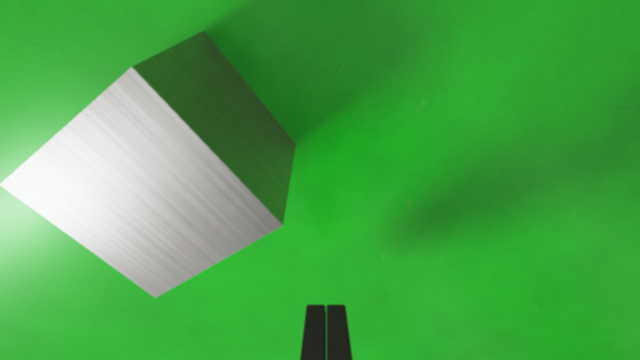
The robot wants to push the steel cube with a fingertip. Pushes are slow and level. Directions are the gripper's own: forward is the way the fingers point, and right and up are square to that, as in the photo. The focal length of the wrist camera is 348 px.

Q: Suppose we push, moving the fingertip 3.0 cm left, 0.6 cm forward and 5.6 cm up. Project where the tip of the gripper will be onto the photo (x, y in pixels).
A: [220, 195]

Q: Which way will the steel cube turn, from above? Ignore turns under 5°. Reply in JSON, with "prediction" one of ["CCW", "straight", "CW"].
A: {"prediction": "CCW"}

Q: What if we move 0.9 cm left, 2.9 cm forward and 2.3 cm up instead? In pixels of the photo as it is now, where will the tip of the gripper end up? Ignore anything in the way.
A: [302, 222]

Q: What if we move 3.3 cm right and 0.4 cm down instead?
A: [415, 328]

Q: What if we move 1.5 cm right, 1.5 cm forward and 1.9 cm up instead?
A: [364, 257]
